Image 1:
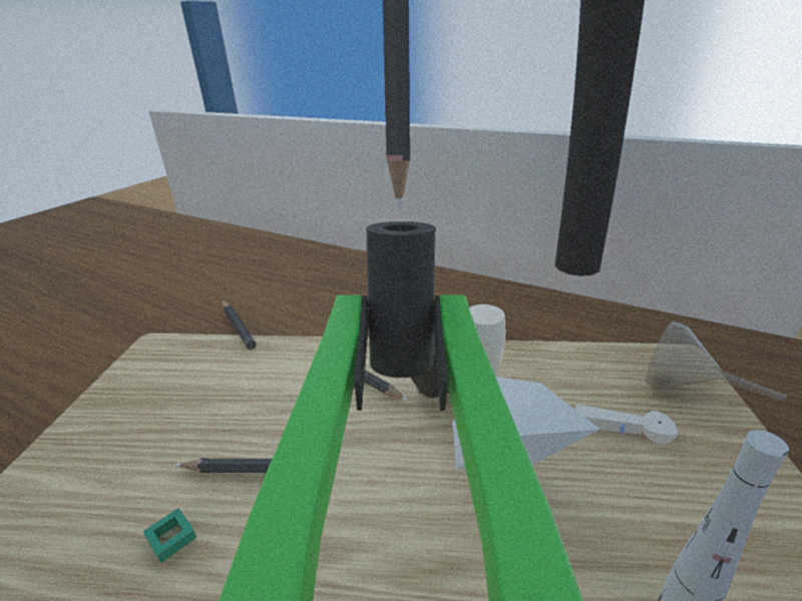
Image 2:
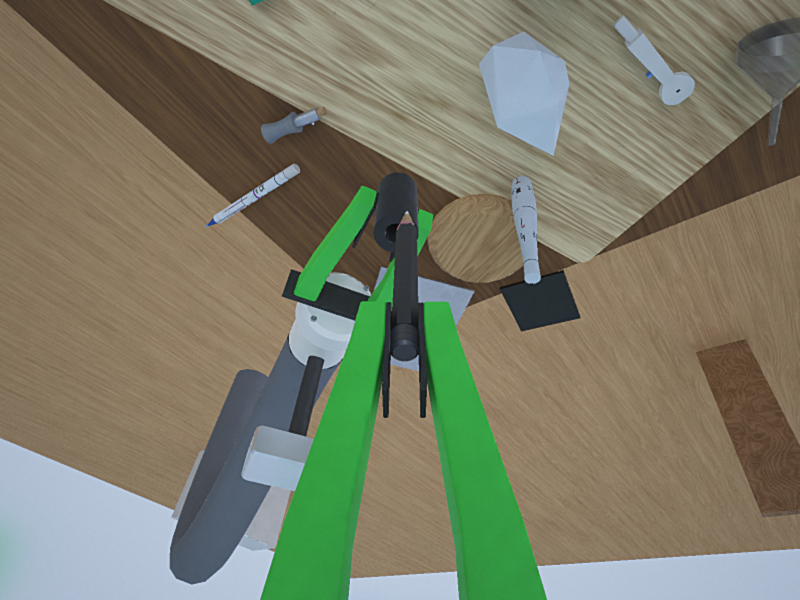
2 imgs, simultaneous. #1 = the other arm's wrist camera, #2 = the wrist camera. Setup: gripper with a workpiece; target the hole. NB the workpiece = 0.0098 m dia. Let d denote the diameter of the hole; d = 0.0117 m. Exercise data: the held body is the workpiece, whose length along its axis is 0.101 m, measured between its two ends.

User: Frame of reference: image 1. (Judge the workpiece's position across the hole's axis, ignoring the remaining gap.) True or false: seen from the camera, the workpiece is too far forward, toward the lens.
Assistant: False
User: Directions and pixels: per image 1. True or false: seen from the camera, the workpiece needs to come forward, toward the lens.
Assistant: True
